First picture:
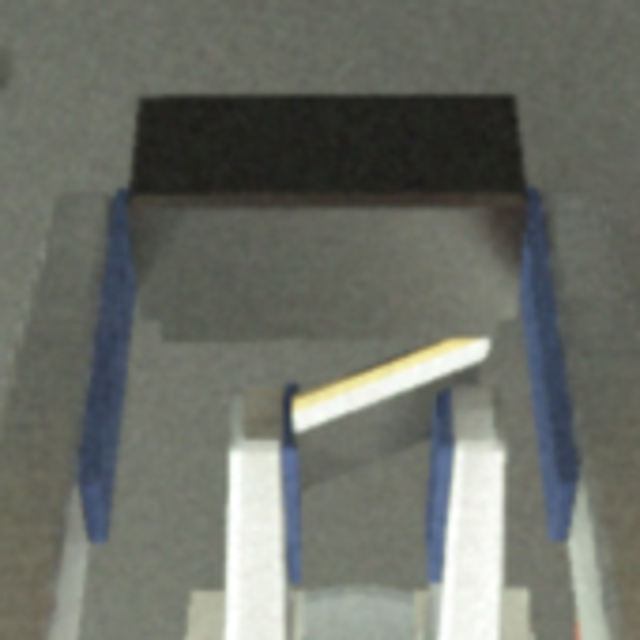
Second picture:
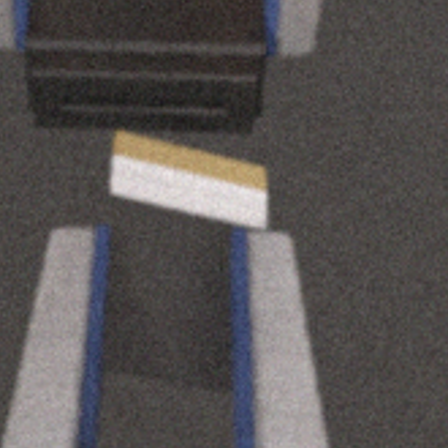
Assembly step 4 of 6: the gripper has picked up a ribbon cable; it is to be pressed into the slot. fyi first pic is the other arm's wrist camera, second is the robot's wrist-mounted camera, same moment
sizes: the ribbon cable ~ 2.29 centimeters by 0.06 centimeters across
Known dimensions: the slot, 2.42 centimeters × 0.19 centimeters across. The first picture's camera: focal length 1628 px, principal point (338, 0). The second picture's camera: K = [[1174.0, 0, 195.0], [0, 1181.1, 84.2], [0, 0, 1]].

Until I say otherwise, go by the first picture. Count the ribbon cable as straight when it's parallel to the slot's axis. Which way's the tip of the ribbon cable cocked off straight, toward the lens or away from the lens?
Toward

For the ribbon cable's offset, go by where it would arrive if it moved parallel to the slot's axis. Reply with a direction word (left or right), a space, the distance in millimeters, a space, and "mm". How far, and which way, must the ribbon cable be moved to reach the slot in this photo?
left 7.1 mm
